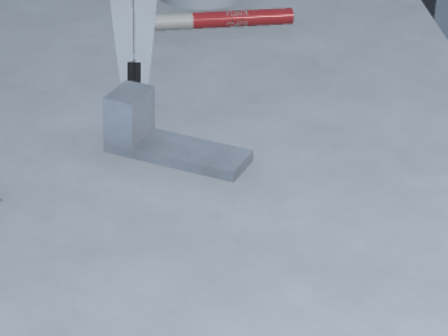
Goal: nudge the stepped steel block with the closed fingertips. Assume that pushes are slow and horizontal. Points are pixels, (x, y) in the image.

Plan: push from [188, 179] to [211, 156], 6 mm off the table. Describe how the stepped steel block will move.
It slides, and turns counterclockwise by about 20° (seen from above).
